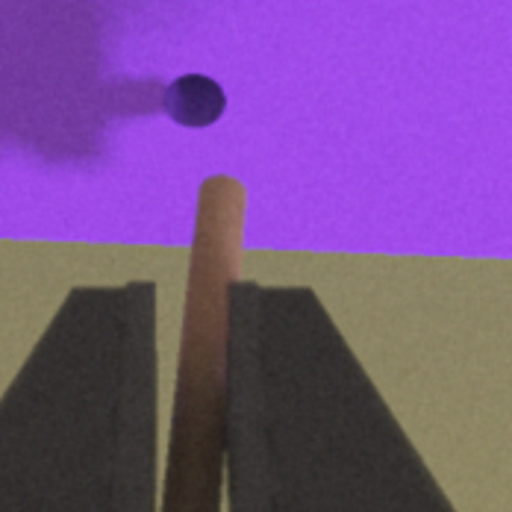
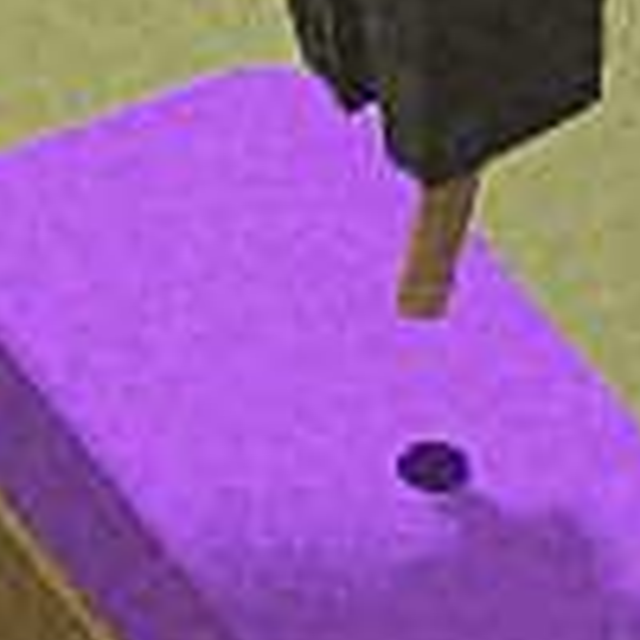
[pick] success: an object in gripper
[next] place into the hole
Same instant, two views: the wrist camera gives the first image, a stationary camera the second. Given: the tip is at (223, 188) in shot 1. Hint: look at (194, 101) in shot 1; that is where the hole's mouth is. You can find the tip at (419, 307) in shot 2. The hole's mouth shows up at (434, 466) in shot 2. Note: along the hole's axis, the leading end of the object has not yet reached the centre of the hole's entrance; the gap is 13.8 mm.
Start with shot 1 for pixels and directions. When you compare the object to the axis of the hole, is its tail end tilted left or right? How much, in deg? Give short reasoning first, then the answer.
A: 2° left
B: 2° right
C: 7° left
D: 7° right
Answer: Tip at (223, 188)
30 mm back along its center line: (193, 485)
If it were straight, that would be at (211, 436)
The difference has a component of 15.4 px left
At about 14.74 px/mm, that's 15.4 / 14.74 = 1.0 mm
Its tail end leans asin(1.0 / 30) = 2° that way, so its tip points right
Answer: A
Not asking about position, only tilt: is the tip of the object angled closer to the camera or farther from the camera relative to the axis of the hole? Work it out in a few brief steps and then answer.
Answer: If it were straight, the object would be seen about 34° from end-on
It's seen about 43° from end-on
Its tail end leans 43 - 34 = 9° farther from the camera, so its tip points closer to the camera
Answer: Closer
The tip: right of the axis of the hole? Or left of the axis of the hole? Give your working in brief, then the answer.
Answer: Tip at (223, 188), hole at (194, 101)
Gap along the axis ≈ 13.8 mm
Pushed straight in, it lands at (226, 102)
Its miss has a component of 32.3 px right
Scale that way ≈ 11.28 px/mm
Offset = 32.3 / 11.28 = 2.9 mm
Answer: Right
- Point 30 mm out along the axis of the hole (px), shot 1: (178, 308)
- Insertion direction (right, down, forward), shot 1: [0.04, -0.59, 0.80]
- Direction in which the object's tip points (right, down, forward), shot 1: [0.08, -0.71, 0.69]
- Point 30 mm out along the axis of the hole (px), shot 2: (445, 166)
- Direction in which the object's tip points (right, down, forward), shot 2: [-0.25, 0.64, 0.72]
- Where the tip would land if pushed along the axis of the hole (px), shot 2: (414, 443)
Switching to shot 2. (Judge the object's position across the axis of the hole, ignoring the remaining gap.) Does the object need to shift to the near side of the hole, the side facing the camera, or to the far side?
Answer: near
